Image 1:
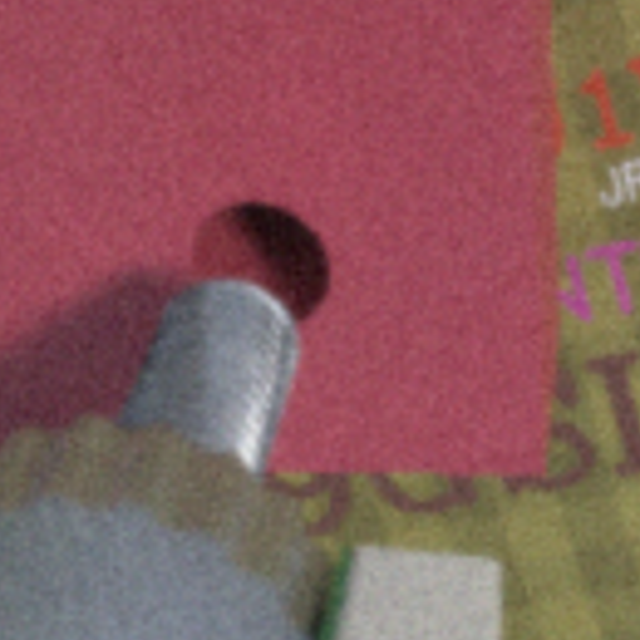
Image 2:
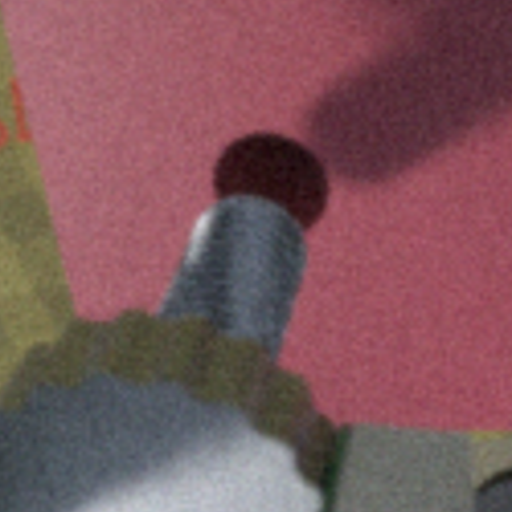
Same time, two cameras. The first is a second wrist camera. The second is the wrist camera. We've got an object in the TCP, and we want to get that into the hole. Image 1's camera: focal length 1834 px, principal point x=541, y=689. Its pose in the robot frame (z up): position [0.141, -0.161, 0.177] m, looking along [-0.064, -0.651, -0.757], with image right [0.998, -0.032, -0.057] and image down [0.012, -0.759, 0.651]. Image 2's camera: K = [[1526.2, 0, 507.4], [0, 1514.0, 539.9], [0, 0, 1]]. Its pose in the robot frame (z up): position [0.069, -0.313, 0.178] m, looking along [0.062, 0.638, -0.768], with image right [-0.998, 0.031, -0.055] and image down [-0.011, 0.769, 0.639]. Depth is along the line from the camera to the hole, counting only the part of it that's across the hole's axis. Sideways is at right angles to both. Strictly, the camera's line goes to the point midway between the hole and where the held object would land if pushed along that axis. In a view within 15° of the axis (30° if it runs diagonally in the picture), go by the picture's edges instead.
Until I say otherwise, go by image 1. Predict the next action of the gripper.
It's lined up and straight, so slide it straight in.
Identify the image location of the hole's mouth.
x=260, y=267
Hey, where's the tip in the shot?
x=231, y=338
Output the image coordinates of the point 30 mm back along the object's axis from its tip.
x=154, y=547
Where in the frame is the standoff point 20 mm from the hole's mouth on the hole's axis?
x=218, y=384
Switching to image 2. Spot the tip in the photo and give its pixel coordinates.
x=251, y=245
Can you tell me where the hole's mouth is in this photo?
x=271, y=186
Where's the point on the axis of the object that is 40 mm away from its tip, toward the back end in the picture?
x=160, y=489
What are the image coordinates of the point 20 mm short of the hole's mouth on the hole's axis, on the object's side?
x=235, y=280
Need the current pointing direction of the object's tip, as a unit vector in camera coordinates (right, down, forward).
[0.06, -0.64, 0.76]
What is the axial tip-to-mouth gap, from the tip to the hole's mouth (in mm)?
12.8 mm
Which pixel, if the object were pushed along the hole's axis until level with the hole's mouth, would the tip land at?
x=273, y=187
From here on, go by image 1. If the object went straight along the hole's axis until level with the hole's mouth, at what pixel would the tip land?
x=257, y=266
